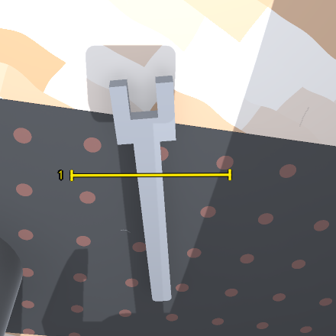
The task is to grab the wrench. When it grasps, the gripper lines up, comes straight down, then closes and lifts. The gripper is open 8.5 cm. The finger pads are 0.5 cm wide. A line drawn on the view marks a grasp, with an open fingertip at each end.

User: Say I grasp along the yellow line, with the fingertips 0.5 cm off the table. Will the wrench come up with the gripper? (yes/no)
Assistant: yes
